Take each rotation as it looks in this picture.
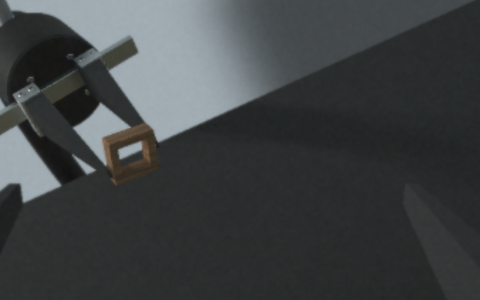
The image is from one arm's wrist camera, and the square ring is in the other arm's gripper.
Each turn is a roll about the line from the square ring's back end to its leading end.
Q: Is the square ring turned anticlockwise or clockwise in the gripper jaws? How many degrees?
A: 14.7° clockwise
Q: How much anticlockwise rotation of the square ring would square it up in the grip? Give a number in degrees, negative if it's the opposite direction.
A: 14.7
